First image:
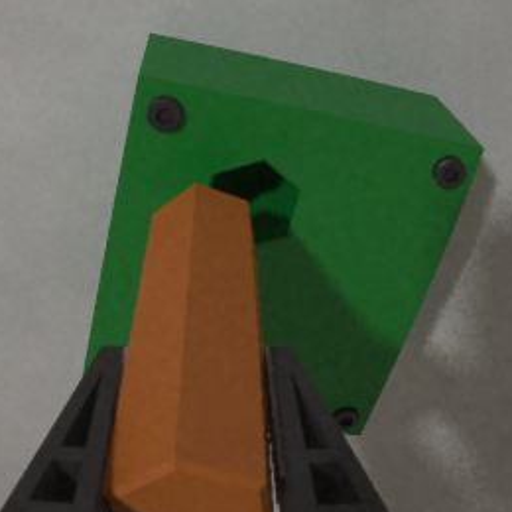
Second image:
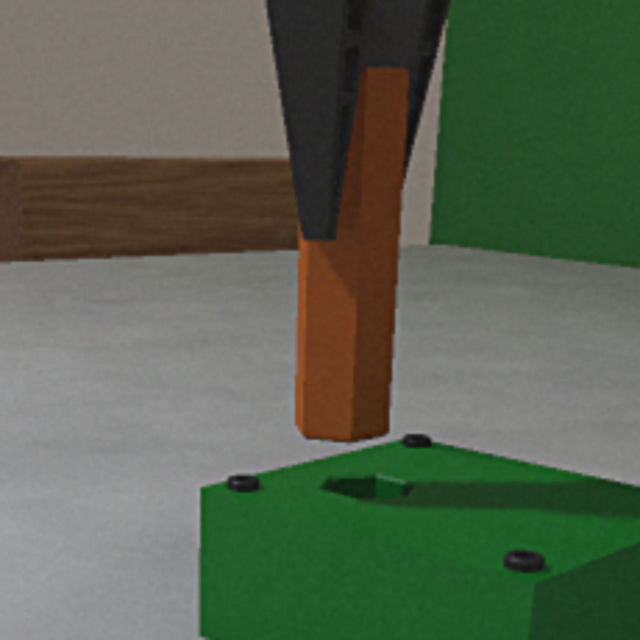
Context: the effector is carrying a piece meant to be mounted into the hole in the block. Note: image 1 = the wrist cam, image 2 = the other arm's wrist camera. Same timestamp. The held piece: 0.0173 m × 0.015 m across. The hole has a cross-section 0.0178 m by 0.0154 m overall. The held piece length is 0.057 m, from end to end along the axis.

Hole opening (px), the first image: (251, 207)
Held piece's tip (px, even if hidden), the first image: (204, 229)
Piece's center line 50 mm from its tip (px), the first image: (193, 469)
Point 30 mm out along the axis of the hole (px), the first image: (265, 308)
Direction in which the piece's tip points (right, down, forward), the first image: [0.06, -0.37, 0.93]
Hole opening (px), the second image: (367, 486)
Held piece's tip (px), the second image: (340, 432)
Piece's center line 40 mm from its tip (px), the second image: (350, 186)
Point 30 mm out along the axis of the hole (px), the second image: (379, 316)
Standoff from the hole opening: 11.1 mm
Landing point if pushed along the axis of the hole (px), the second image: (337, 494)
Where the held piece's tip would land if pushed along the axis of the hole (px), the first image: (204, 198)
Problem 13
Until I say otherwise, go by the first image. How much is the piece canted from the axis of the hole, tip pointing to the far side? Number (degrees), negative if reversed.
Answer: 0
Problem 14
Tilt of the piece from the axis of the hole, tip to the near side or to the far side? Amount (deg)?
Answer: 0 deg
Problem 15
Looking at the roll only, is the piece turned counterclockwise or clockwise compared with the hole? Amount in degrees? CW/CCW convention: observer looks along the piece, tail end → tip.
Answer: Counterclockwise, 22 deg
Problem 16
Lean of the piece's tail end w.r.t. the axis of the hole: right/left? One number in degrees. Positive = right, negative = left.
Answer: -2
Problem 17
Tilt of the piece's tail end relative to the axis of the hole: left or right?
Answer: Left
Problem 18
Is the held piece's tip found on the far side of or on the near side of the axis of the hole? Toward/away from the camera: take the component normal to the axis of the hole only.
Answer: Near side
